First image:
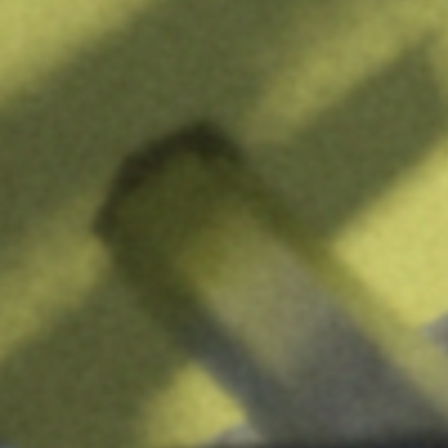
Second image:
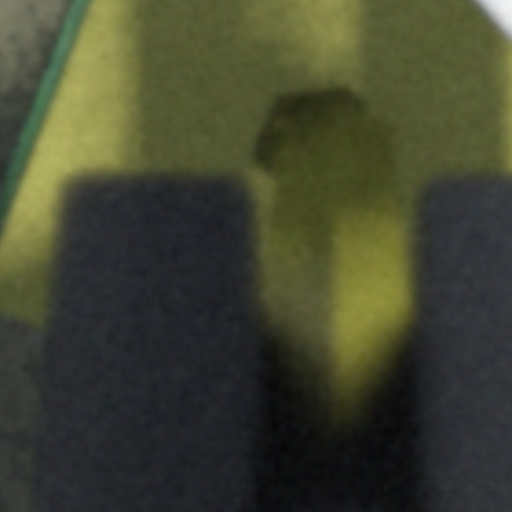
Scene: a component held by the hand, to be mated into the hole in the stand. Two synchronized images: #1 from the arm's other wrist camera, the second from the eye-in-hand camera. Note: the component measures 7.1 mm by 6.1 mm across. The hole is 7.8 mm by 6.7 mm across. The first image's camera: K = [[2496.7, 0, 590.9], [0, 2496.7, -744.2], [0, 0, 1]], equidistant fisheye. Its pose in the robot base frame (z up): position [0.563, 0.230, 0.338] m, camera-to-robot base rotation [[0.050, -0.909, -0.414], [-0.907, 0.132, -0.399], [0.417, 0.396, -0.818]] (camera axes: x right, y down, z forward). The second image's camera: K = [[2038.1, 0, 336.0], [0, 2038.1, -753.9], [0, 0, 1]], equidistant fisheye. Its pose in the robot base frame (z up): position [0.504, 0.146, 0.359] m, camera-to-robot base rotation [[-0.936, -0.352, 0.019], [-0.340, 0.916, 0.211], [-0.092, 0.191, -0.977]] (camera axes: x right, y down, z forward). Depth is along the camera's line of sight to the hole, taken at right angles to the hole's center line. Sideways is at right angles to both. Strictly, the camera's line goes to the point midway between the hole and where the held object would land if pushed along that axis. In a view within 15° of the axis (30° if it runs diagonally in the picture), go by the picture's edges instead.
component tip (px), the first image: x=172, y=209
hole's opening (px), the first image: x=169, y=193
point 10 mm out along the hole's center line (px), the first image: x=313, y=347
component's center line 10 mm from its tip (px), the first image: x=318, y=361
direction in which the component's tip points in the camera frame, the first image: [-0.65, -0.34, 0.68]
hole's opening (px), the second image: x=321, y=146
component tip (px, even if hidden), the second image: x=334, y=152
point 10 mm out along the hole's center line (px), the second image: x=320, y=219
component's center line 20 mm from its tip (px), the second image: x=335, y=310
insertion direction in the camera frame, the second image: [0.00, 0.06, 1.00]
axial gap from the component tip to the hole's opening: 0.2 mm
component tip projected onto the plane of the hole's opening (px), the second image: x=334, y=151
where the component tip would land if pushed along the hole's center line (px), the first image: x=170, y=206

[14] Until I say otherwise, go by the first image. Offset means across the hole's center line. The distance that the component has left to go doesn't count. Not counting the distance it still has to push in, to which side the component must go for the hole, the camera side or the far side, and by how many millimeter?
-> To the camera side, 0.7 mm.

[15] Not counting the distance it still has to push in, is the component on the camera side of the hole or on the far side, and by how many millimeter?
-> On the far side, 0.7 mm.

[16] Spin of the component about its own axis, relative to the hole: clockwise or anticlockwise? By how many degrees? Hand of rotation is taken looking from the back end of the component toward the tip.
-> 20.6° anticlockwise

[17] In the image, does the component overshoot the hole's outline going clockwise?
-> No.
